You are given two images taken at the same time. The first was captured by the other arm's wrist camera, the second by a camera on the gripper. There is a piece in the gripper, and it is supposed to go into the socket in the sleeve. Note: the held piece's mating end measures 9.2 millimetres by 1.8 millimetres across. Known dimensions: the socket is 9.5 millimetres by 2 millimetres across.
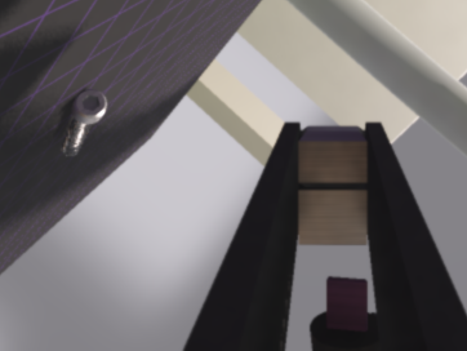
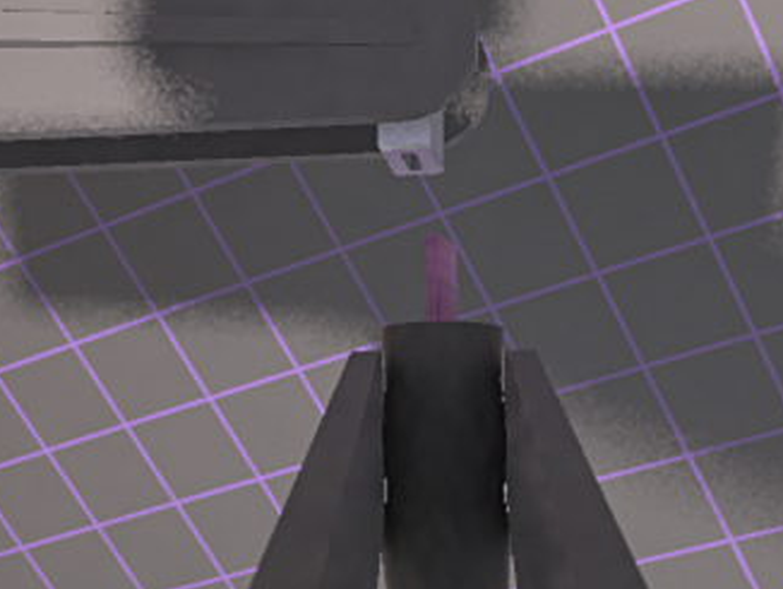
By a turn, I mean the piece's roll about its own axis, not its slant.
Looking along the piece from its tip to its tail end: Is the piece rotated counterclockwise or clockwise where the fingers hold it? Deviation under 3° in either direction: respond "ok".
Clockwise
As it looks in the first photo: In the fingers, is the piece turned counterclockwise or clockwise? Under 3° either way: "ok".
Clockwise
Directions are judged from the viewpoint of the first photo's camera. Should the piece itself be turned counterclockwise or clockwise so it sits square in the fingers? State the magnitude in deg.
Counterclockwise, 15°
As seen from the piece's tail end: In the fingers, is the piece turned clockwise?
No
